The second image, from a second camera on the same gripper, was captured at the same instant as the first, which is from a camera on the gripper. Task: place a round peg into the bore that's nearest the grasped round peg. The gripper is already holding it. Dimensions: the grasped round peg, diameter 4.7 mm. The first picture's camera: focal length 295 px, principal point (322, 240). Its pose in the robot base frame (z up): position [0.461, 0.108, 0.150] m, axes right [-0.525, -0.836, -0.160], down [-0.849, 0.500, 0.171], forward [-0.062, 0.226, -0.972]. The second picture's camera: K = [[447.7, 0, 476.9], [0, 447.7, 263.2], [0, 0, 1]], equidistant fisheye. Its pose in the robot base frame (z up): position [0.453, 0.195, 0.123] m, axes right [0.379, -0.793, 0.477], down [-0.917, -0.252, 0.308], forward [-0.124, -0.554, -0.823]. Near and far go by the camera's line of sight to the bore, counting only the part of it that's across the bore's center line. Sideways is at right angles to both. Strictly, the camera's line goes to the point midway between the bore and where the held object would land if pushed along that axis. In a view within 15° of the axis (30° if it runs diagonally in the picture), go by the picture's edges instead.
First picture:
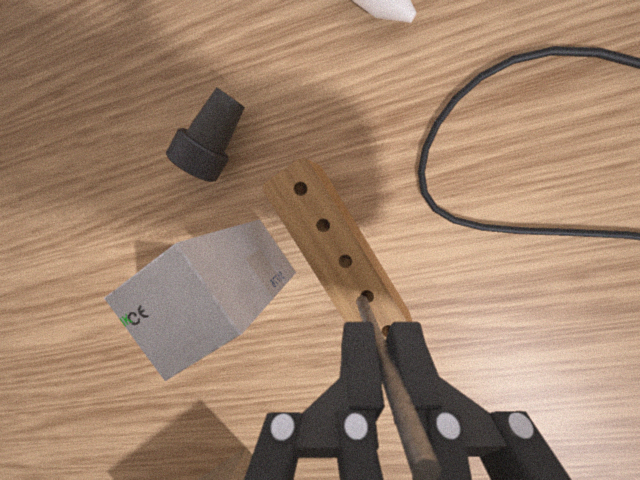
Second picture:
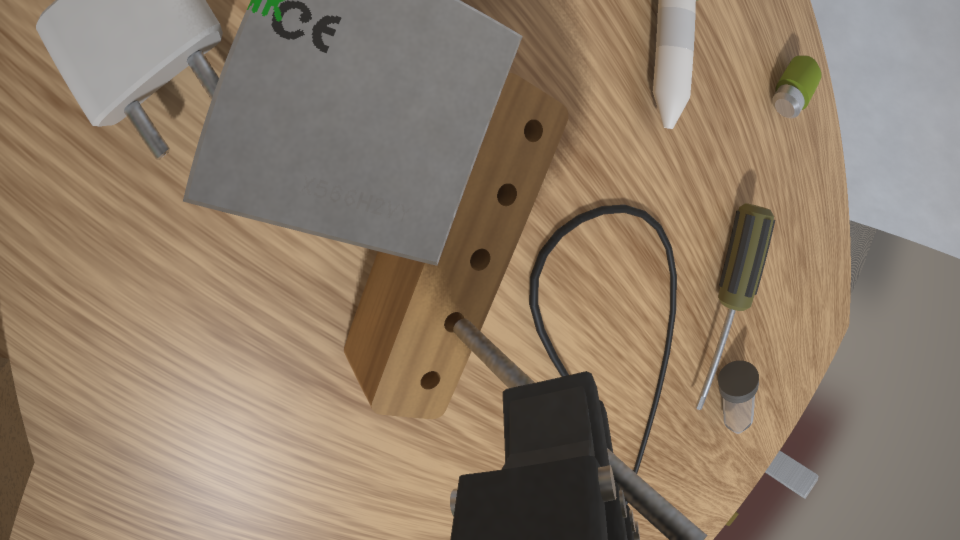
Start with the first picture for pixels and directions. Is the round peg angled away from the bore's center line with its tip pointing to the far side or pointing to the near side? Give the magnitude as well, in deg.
0 degrees

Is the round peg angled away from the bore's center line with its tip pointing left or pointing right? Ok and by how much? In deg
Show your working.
Tip at (361, 301)
50 mm back along its center line: (392, 382)
If it were straight, that would be at (355, 380)
The difference has a component of 37.6 px right
At about 4.39 px/mm, that's 37.6 / 4.39 = 8.6 mm
Its tail end leans asin(8.6 / 50) = 10° that way, so its tip points left
Final answer: 10 degrees left

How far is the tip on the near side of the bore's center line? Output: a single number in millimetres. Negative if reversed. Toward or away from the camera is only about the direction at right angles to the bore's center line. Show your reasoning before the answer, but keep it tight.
The first picture: tip at (361, 301), bore at (367, 296)
The second picture: tip at (461, 326), bore at (454, 322)
Let g be the gap along the axis, d the offset away from the first picture's camera, and s the offset to the right in the first picture
s ≈ -2.0 mm
In the first picture it looks 1.9 mm out along the axis: 0.35 g + 0.94 d + 0.02 s = 1.9
In the second picture it looks 2.0 mm out along the axis: 0.6 g - 0.11 d + 0.79 s = 2.0
Solving: g = 5.9 mm, d = -0.1 mm
Final answer: 0.1

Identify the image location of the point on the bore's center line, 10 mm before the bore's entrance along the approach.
(366, 306)

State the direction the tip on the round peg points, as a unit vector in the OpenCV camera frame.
[-0.01, -0.17, 0.98]

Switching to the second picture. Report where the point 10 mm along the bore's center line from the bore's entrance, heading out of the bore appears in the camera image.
(472, 339)

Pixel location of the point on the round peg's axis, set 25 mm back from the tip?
(525, 388)

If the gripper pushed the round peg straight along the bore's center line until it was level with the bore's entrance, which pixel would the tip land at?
(451, 316)

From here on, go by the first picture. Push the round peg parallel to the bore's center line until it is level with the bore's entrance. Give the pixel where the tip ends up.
(362, 295)

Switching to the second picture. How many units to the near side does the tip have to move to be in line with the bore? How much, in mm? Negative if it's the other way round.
-2.0
